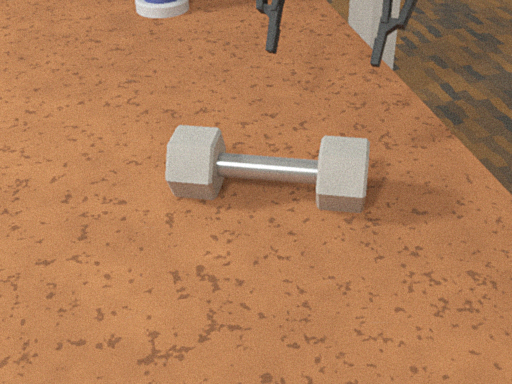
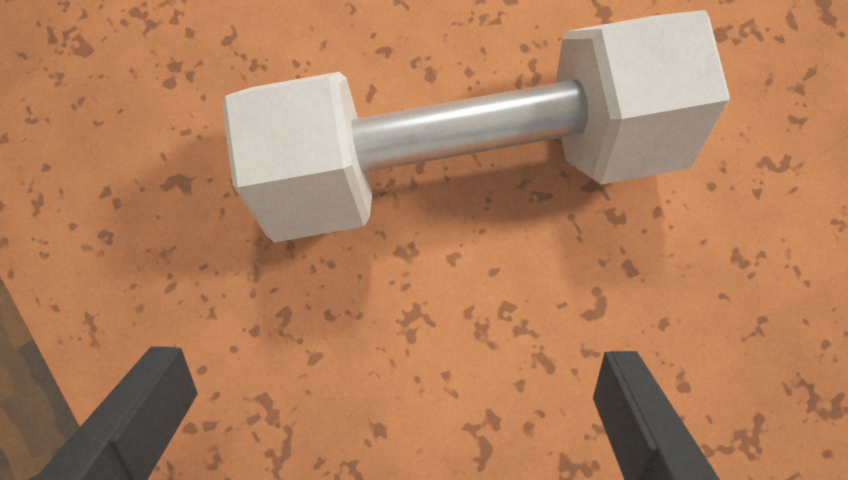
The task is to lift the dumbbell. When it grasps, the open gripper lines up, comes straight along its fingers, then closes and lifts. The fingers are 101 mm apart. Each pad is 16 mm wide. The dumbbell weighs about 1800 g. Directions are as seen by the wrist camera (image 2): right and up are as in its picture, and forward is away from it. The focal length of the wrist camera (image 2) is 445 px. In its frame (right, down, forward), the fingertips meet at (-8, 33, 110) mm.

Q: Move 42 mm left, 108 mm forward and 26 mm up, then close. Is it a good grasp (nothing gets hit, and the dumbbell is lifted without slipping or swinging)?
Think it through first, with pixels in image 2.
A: Open fingertips: (221, 254) and (426, 255)
Their height above the table: 9 mm
Way in: clear.
Between the pads: nothing. They close 7 mm to the side of it.
Answer: No

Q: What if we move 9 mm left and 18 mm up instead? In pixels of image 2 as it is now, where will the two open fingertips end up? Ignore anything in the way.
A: (154, 297) and (561, 300)

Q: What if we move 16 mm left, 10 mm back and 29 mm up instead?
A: (99, 254) and (543, 256)

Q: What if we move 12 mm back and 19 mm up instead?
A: (161, 300) and (619, 304)
